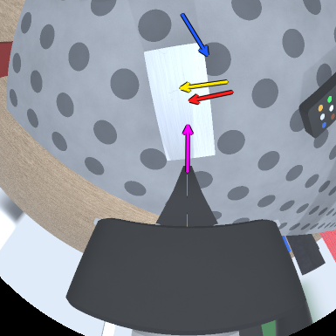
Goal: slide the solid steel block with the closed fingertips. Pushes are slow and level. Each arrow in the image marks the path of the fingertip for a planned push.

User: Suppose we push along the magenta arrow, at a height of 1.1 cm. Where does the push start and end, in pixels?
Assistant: From (187, 171) to (187, 126)

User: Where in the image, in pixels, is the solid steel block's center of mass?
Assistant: (183, 104)

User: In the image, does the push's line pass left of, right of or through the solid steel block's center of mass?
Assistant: Through it

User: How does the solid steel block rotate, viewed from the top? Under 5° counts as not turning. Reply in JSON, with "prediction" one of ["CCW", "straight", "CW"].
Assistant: {"prediction": "straight"}
